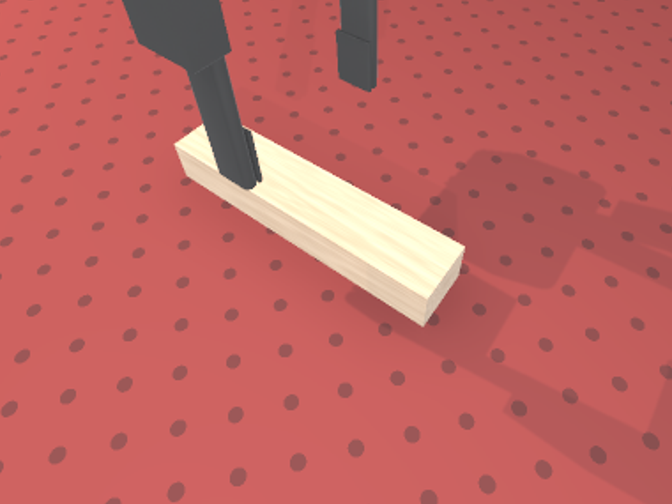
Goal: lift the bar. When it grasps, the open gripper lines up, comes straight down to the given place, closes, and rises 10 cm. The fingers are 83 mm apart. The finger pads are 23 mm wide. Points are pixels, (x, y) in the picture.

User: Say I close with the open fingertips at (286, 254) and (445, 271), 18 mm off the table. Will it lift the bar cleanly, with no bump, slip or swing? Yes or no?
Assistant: No
